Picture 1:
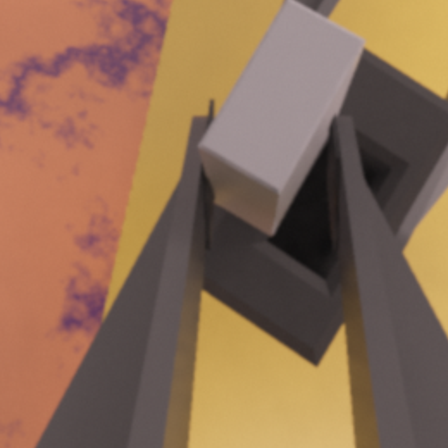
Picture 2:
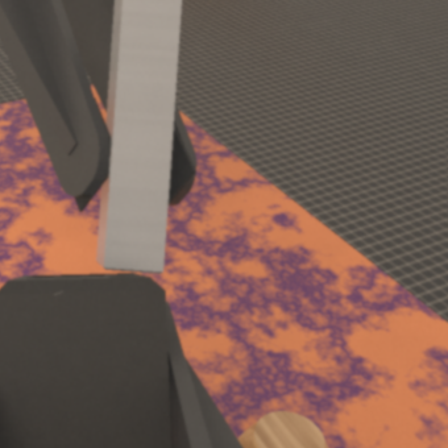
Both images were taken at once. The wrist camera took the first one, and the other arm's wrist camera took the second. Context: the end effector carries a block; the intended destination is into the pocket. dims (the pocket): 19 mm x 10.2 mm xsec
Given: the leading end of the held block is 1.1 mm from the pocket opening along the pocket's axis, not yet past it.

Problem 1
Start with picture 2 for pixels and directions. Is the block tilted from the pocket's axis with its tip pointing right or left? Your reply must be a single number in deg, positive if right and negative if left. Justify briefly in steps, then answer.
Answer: Tip at (127, 268)
30 mm back along its center line: (139, 92)
If it were straight, that would be at (122, 93)
The difference has a component of 17.2 px right
At about 5.84 px/mm, that's 17.2 / 5.84 = 2.9 mm
Its rear end leans asin(2.9 / 30) = 6° that way, so its tip points left
Answer: -6
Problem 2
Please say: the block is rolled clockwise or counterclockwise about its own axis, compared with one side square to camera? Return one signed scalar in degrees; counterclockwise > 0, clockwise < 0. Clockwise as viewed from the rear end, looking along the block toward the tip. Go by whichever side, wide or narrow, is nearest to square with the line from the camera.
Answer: +6
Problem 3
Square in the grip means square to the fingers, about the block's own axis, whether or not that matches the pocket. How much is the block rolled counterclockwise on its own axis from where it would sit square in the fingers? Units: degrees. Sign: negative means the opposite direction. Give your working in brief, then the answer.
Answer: Across its tip, its midline runs from (99, 266) to (155, 270)
Square in the fingers, that would run from (104, 267) to (149, 268)
So it's rolled about 30° clockwise
Answer: -30
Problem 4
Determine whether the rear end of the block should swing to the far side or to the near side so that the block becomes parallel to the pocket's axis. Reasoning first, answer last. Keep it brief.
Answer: If it were straight, the block would be seen about 89° from end-on
It's seen about 87° from end-on
Its rear end leans 89 - 87 = 2° to the near side, so its tip points to the far side
Answer: Far side
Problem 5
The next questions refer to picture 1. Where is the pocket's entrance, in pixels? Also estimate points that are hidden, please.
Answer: (331, 204)
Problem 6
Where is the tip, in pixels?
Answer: (274, 163)
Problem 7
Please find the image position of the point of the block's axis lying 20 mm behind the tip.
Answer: (277, 139)
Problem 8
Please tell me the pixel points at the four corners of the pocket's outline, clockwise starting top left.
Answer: (336, 129), (394, 167), (326, 281), (266, 241)
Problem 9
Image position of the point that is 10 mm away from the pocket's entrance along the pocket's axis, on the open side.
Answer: (340, 202)
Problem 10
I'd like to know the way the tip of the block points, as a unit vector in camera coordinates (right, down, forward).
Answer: [0.01, 0.34, 0.94]
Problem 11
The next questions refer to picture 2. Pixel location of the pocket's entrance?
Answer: (68, 276)
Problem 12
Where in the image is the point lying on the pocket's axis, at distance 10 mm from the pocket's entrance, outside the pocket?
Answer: (66, 217)
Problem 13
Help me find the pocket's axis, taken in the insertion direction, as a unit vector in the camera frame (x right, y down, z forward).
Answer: [0.02, 1.00, -0.09]
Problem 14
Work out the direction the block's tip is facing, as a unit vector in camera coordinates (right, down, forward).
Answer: [-0.07, 1.00, -0.04]
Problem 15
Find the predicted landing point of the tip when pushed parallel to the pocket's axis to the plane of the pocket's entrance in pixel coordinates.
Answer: (127, 274)
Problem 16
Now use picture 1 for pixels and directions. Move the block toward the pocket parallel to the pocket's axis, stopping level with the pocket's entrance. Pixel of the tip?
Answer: (274, 163)
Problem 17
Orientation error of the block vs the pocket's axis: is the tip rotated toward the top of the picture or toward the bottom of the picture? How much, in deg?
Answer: 6° down
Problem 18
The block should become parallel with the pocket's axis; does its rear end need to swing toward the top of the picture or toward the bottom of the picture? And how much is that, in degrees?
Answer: 6° down
